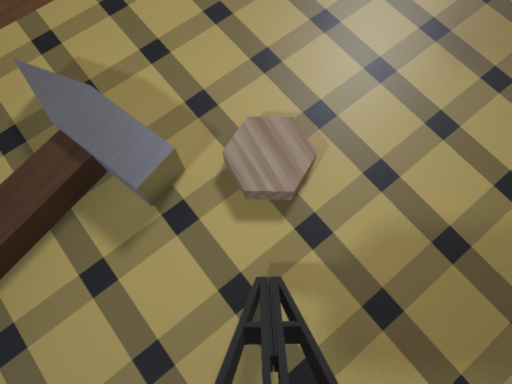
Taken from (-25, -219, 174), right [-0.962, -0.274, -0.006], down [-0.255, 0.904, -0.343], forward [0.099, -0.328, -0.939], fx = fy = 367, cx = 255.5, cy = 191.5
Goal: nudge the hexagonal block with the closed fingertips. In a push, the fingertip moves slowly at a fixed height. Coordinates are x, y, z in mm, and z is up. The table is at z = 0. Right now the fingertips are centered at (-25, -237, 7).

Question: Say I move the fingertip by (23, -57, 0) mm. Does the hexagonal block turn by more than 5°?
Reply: Yes.

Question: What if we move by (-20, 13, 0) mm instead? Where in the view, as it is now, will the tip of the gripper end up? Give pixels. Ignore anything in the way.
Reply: (307, 327)
